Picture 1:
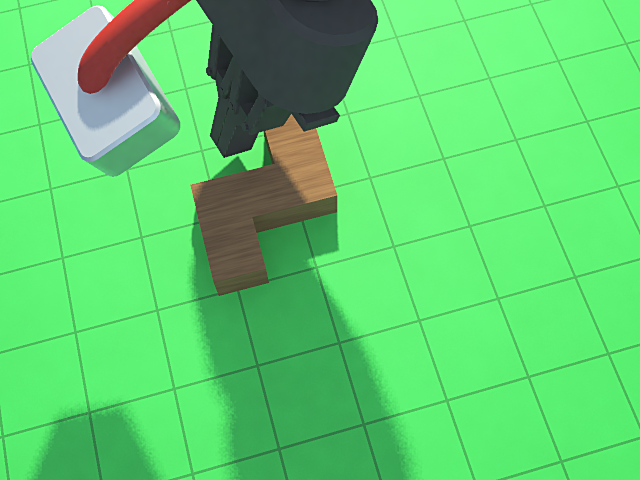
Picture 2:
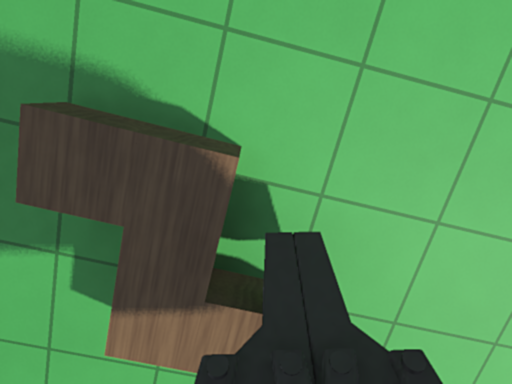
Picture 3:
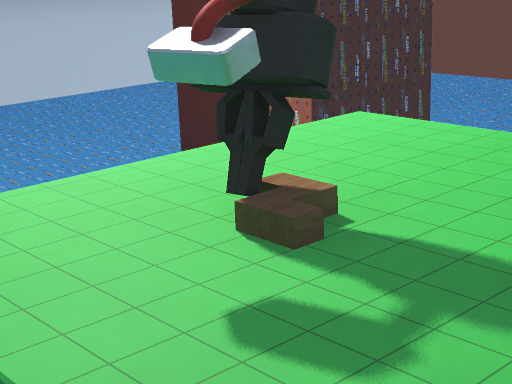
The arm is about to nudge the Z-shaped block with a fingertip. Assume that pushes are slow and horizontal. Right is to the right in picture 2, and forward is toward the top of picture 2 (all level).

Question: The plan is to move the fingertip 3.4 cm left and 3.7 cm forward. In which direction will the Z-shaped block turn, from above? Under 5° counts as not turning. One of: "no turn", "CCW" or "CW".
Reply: CCW
